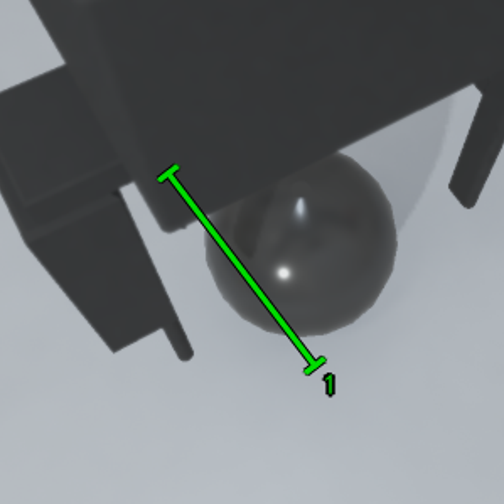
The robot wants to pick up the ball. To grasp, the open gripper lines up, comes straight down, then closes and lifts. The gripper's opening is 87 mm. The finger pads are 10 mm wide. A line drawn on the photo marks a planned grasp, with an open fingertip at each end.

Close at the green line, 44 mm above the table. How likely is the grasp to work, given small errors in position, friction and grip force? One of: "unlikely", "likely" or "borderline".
unlikely
